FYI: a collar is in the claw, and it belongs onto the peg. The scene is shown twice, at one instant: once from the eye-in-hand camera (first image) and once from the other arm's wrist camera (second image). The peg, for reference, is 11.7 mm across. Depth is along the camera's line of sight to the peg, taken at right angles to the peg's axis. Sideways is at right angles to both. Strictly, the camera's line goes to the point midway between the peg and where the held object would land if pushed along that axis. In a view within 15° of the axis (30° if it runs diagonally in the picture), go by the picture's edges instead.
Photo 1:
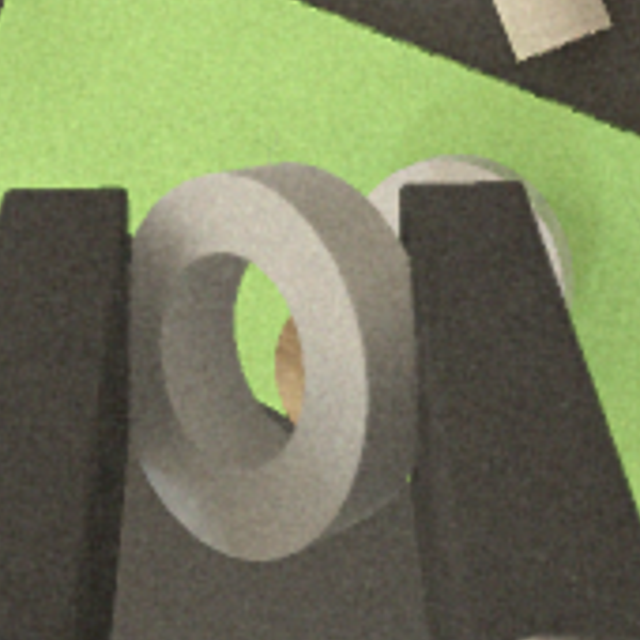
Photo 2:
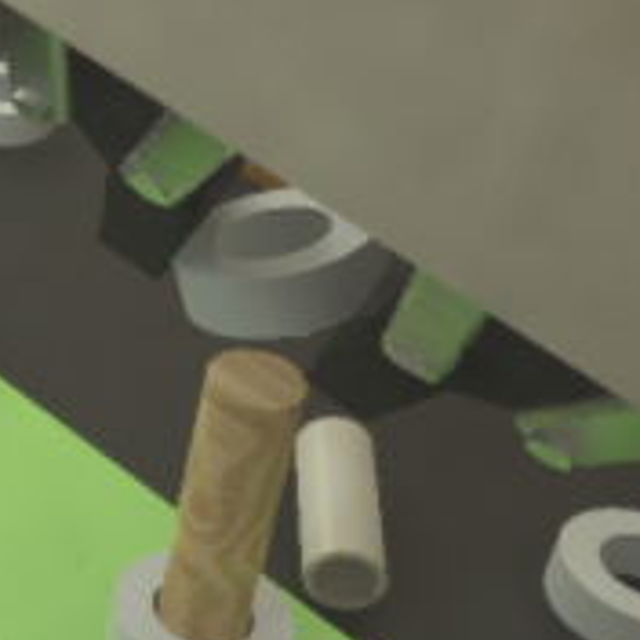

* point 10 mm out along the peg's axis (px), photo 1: [305, 403]
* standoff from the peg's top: 10.6 mm
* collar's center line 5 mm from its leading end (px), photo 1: [257, 349]
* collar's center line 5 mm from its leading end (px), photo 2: [278, 254]
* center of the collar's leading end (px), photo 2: [286, 290]
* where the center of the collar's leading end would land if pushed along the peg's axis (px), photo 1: [343, 307]
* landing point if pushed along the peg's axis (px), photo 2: [270, 360]
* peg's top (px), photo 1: [344, 370]
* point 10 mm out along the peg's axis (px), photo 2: [272, 312]

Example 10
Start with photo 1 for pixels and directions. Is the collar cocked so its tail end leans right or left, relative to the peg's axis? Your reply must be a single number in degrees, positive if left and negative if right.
+22

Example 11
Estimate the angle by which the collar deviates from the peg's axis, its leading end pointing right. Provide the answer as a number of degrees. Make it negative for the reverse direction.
+22

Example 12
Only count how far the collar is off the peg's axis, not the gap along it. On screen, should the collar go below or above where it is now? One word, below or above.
below

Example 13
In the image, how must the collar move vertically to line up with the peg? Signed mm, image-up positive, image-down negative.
-4.5 mm
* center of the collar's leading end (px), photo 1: [302, 336]
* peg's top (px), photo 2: [256, 378]

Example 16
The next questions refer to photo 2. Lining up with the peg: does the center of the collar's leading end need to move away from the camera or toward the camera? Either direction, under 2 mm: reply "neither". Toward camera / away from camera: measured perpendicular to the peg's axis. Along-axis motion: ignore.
toward

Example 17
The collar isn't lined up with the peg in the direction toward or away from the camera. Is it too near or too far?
Too far

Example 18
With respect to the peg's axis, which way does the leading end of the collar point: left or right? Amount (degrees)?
right, 22°
